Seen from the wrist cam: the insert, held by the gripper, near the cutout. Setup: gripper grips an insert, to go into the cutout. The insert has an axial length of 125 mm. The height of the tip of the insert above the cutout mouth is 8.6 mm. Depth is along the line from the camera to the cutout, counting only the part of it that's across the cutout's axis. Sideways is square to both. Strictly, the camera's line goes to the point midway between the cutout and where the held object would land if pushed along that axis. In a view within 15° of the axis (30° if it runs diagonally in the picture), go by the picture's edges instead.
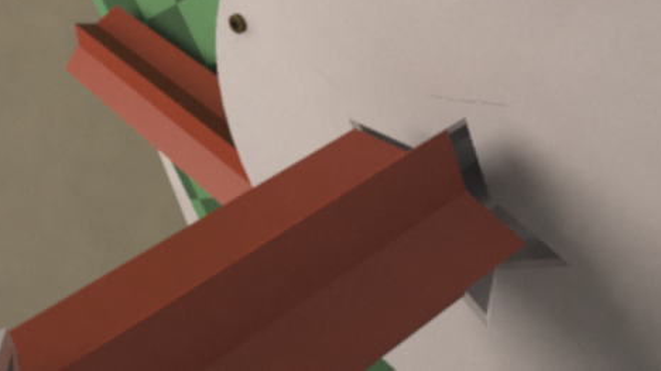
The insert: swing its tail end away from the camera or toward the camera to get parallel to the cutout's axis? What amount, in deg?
0 deg

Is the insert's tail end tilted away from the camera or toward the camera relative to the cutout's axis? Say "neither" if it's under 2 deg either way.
neither

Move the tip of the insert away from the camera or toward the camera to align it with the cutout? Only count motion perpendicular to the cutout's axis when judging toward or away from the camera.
away

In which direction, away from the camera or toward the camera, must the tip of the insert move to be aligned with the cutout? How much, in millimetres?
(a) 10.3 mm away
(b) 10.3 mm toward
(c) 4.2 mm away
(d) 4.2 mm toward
a

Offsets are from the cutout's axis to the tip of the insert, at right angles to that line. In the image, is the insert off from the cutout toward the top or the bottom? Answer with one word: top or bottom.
top

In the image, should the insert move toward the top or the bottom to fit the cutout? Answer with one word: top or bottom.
bottom
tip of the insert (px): (430, 201)
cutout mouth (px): (440, 211)
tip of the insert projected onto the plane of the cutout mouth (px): (462, 179)
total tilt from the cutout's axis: 0 deg
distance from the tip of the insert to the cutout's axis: 10.6 mm
